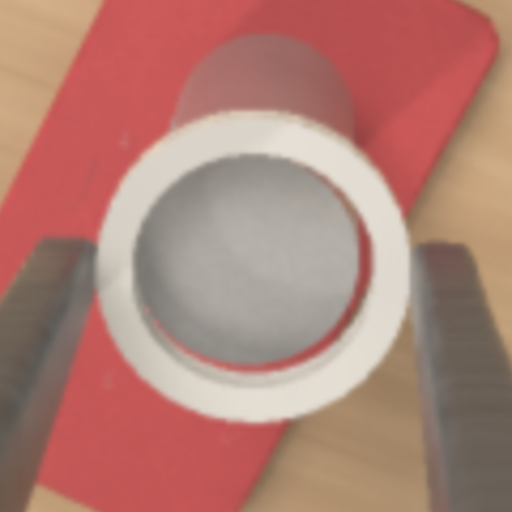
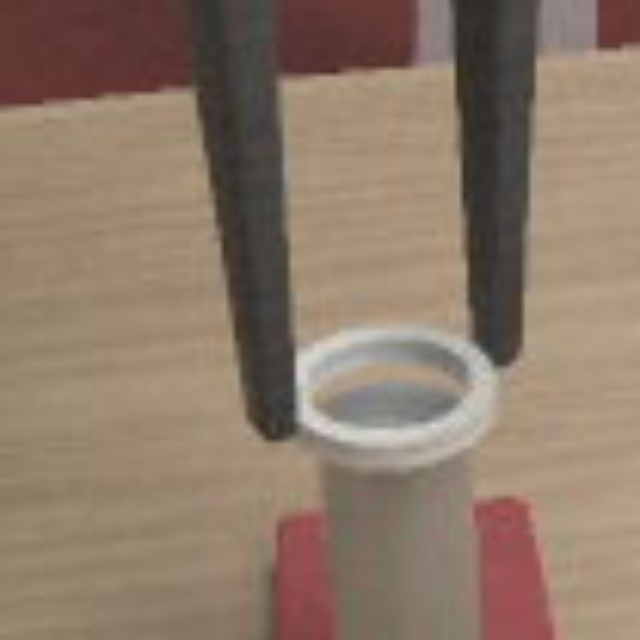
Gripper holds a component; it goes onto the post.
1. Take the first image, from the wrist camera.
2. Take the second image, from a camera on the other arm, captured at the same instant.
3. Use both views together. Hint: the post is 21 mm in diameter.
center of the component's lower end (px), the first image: (254, 259)
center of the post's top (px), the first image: (245, 260)
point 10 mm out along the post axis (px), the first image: (240, 298)
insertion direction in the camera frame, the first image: [0.02, -0.26, 0.96]
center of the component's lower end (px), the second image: (389, 408)
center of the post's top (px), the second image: (393, 419)
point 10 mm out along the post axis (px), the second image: (389, 352)
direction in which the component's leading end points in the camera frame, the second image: [0.02, 0.86, 0.52]
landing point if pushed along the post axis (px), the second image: (390, 424)
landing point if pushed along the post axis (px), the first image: (255, 251)

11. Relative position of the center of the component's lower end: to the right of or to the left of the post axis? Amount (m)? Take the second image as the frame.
0.000 m

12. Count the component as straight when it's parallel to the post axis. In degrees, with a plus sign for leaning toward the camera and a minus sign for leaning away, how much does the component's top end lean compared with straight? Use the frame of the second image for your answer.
+4°

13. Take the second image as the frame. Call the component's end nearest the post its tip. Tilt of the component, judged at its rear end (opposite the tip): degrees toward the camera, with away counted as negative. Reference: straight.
4°

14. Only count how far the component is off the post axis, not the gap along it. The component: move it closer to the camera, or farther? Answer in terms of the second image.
Farther

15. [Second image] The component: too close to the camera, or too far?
Too close
